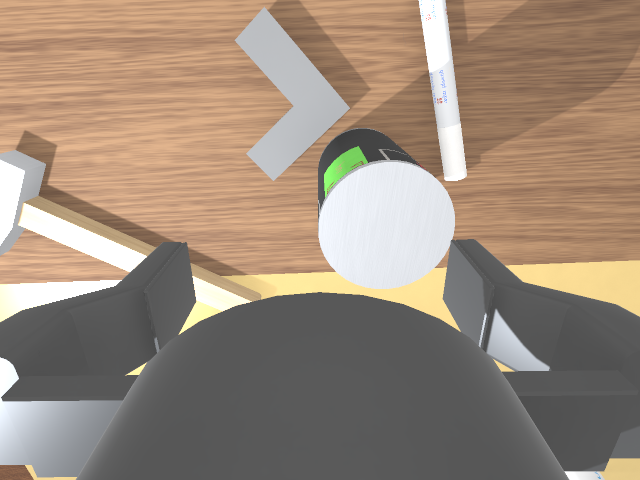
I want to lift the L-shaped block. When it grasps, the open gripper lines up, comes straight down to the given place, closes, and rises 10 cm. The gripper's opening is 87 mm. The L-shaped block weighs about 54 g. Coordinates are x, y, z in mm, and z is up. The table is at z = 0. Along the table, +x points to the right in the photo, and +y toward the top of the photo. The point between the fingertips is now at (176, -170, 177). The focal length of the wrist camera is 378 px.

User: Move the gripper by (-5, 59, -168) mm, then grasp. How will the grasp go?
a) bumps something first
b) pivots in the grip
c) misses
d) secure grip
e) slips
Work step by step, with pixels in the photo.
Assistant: Open fingertips: (247, 80) and (373, 79)
Their height above the table: 8 mm
Way in: clear.
The fingers overlap it by 8 mm from their tips.
Width at the pads: 40 mm
Once gripped, the pads press on it head-on.
Weight: about 54 g
Center of mass: (290, 101), 15 mm horizontally from the middle of where it's gripped
The pads can hold that.
Answer: d

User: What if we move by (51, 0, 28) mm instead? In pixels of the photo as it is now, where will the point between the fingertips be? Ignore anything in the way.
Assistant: (504, 319)

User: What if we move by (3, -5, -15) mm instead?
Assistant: (327, 263)

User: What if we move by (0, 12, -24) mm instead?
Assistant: (319, 214)

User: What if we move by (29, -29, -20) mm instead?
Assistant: (389, 309)
